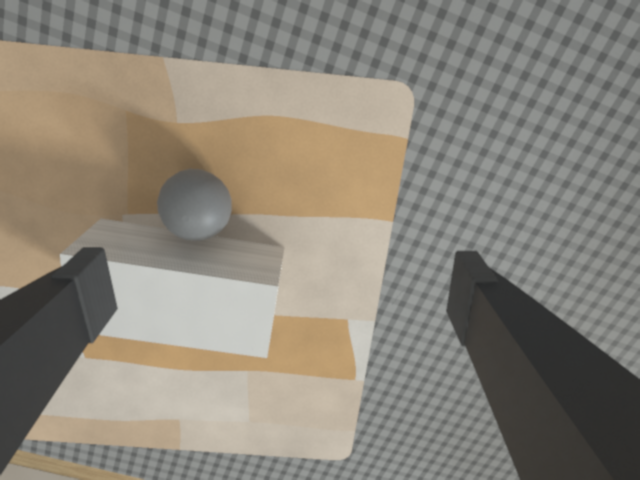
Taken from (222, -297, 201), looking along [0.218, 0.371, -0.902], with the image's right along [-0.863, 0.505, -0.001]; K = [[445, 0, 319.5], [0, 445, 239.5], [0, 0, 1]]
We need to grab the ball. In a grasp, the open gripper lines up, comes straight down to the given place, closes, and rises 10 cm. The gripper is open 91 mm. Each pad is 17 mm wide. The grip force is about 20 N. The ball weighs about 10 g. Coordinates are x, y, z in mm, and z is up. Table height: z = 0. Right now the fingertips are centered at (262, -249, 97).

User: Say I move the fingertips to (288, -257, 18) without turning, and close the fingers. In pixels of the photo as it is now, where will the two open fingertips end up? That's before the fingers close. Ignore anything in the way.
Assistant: (132, 198) and (340, 200)

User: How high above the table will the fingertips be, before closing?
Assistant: 18 mm

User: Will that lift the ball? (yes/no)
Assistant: yes
